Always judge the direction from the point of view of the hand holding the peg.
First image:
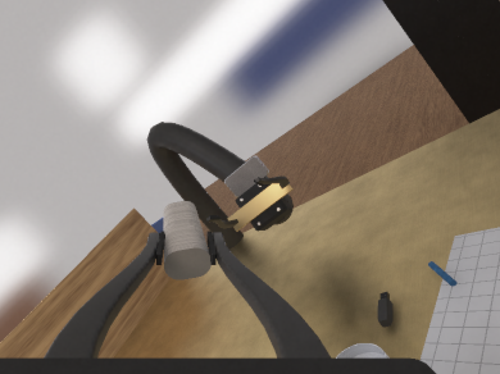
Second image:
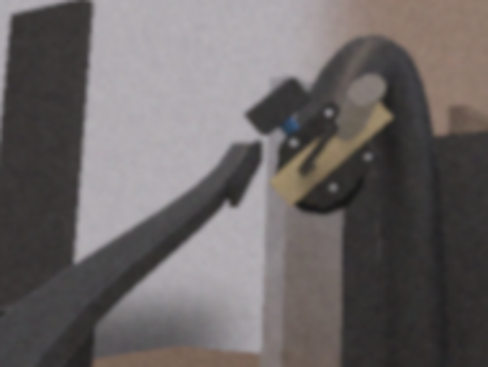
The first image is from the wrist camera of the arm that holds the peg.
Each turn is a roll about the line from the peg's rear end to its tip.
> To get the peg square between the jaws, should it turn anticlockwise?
No
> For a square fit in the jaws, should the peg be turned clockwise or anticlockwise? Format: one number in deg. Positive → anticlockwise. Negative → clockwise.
-8.9
